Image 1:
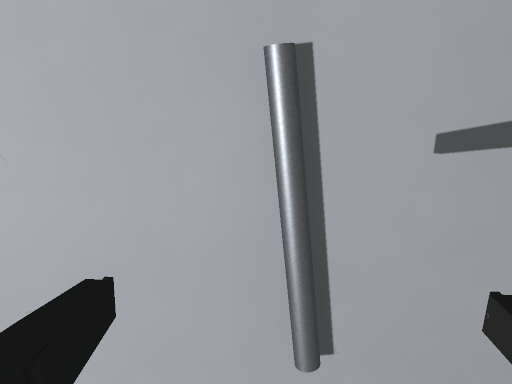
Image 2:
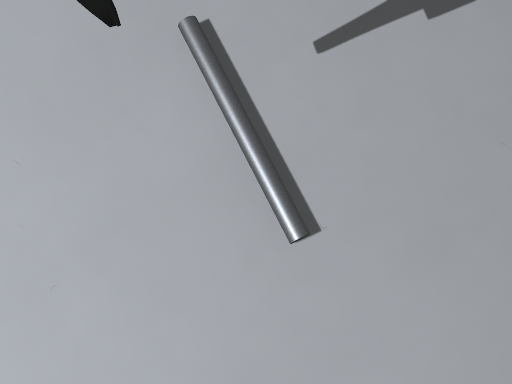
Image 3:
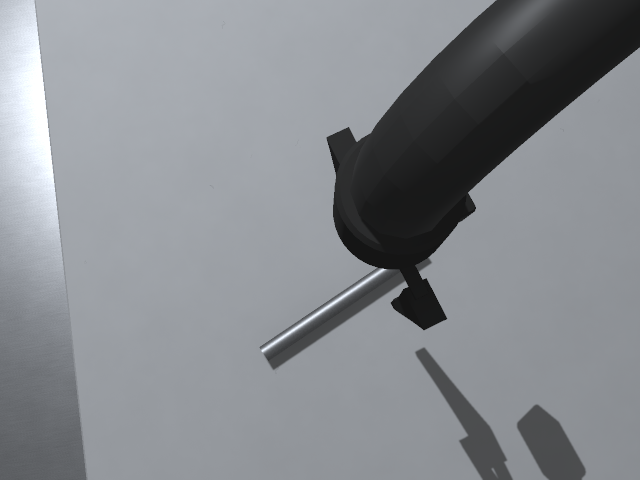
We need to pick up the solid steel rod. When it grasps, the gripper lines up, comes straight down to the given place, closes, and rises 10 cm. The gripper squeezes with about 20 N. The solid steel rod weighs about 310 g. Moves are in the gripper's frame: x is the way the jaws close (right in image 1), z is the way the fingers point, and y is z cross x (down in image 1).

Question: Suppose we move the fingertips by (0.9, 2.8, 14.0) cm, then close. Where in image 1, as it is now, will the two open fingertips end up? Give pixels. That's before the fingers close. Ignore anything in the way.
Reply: (219, 218) and (362, 223)

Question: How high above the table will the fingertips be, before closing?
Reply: 0.6 cm

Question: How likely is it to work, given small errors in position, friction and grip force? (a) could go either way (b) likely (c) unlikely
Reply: b

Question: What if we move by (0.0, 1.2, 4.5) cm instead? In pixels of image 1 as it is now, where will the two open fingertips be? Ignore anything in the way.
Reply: (164, 261) and (407, 270)
